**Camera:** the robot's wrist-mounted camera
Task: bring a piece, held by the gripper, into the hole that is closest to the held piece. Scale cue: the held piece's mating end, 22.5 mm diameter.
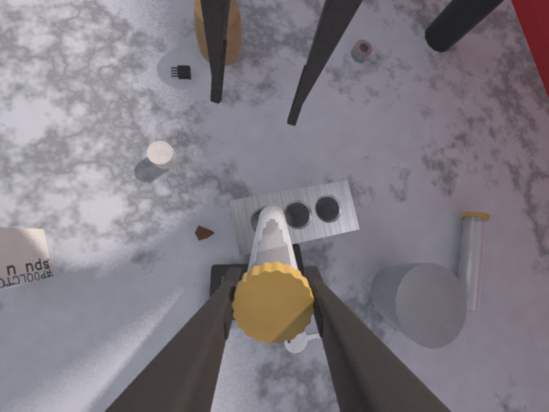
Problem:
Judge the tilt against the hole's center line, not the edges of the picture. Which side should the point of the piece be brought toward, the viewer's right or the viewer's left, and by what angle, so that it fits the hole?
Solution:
The viewer's left, 9°
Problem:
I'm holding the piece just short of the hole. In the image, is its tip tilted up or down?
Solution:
Up
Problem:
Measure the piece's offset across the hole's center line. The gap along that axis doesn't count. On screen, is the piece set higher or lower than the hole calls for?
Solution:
higher
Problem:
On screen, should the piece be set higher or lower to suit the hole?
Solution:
lower
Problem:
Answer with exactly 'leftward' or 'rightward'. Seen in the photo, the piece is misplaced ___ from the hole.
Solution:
rightward
